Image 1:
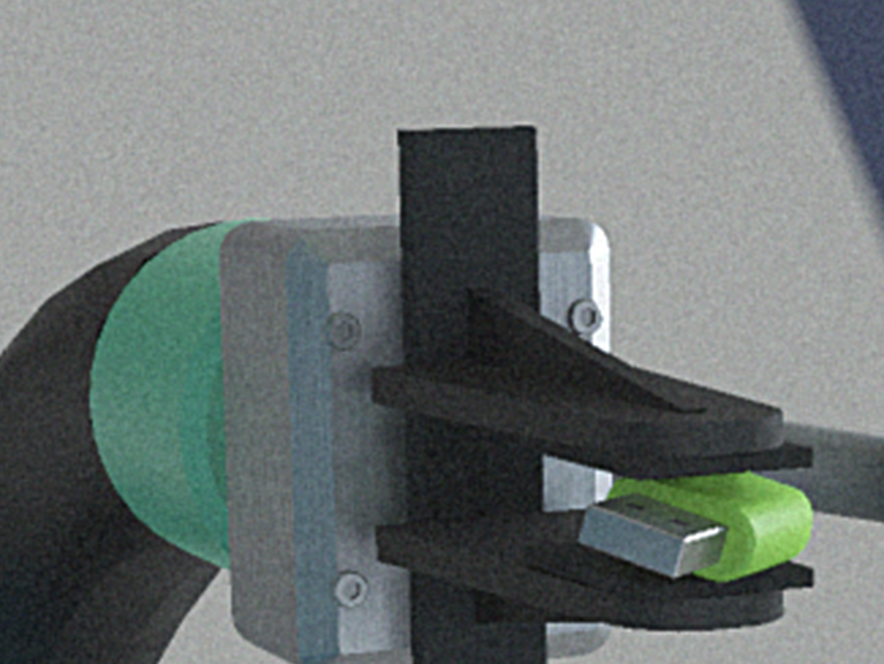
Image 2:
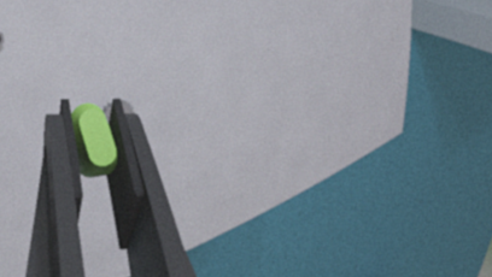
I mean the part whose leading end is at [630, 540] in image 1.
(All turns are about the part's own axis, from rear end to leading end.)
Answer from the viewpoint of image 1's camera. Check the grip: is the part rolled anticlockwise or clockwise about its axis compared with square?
clockwise
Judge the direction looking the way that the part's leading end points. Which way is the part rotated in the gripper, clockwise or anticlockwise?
anticlockwise
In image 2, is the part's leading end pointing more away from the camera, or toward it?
away
